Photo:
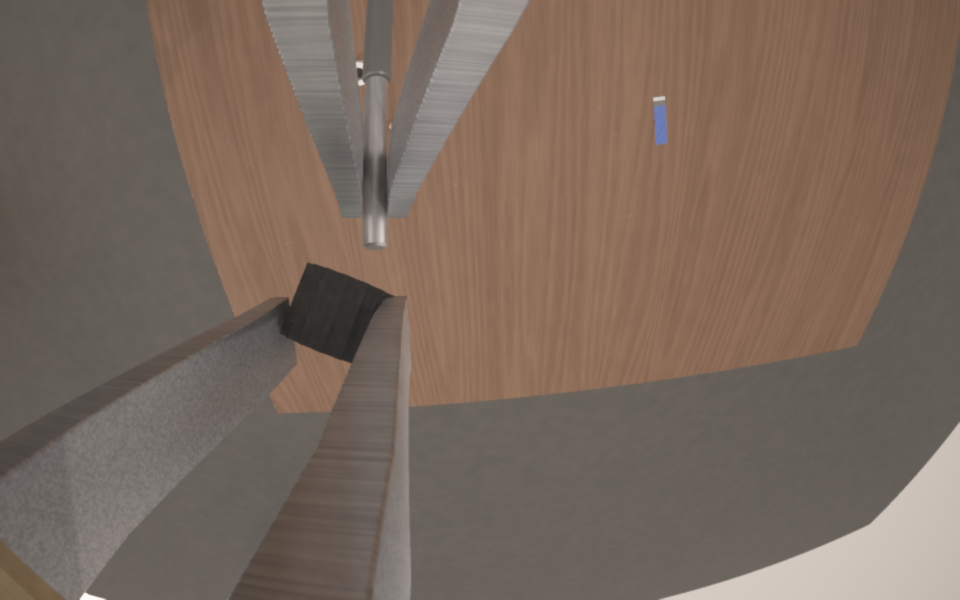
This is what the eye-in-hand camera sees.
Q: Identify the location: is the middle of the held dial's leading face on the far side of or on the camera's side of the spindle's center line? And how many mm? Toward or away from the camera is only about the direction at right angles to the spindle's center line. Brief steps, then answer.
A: Leading end at [352, 281], spindle at [375, 247]
Gap along the axis ≈ 11.4 mm
Pushed straight on, it lands at [351, 246]
Its miss has a component of 2.0 px towards the camera
Scale that way ≈ 0.75 px/mm
Offset = 2.0 / 0.75 = 2.7 mm
Answer: 2.7 mm to the camera's side

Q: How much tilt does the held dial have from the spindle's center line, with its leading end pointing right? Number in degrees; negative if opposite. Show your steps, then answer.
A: Leading end at [352, 281]
20 mm back along its center line: [329, 340]
If it were straight, that would be at [353, 344]
The difference has a component of 24.4 px left
At about 3.13 px/mm, that's 24.4 / 3.13 = 7.8 mm
Its back end leans asin(7.8 / 20) = 23° that way, so its leading end points right
Answer: 23

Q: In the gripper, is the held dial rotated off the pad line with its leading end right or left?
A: Right

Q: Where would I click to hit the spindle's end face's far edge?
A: [375, 250]

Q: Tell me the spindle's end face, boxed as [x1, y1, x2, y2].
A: [365, 245, 385, 250]

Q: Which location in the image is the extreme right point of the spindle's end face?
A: [385, 247]

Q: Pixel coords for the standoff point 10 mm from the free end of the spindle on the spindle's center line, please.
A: [376, 277]

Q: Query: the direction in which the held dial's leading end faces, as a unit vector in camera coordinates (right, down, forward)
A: [0.34, -0.93, 0.14]
